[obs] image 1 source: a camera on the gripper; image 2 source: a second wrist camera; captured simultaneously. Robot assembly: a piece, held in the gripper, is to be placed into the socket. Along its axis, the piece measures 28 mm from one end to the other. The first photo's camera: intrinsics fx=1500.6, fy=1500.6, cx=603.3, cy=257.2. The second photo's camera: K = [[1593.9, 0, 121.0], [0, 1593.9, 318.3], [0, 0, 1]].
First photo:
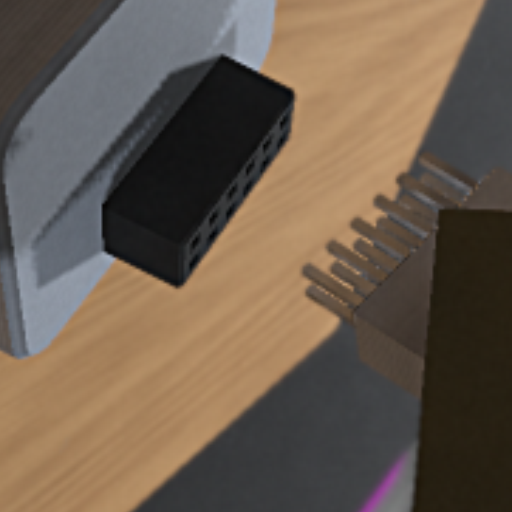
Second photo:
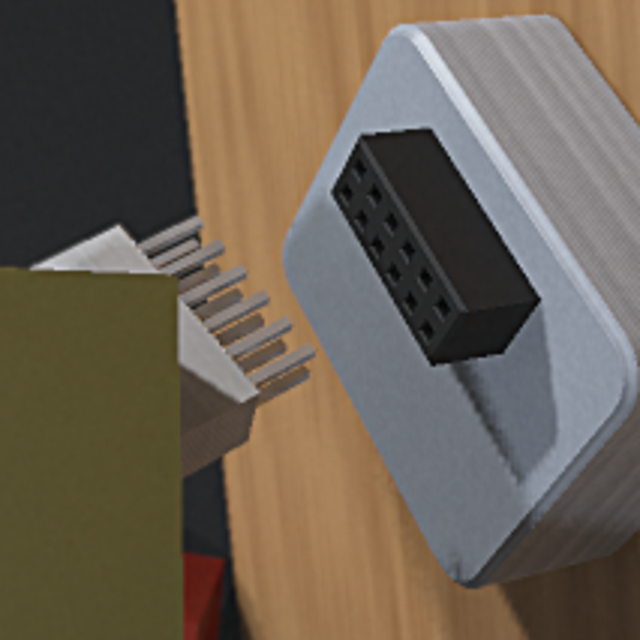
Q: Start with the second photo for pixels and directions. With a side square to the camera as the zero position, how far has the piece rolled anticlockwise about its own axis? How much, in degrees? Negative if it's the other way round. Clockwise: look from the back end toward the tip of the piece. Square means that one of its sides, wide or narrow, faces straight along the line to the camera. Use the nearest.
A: 28
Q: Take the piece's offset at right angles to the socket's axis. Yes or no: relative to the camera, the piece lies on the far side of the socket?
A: Yes
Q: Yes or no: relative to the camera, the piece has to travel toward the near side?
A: Yes
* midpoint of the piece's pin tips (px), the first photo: (366, 221)
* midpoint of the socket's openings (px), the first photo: (240, 189)
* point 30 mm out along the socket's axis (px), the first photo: (504, 321)
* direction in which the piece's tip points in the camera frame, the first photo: [-0.82, -0.49, 0.30]
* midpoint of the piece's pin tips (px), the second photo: (252, 295)
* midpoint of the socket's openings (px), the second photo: (391, 248)
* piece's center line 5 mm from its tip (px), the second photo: (209, 318)
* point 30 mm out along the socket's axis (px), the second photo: (107, 288)
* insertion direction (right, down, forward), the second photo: [0.90, -0.13, 0.41]
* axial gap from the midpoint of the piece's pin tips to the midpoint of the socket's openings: 13.5 mm
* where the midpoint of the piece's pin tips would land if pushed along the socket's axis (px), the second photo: (372, 277)
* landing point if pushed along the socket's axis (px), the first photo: (244, 160)
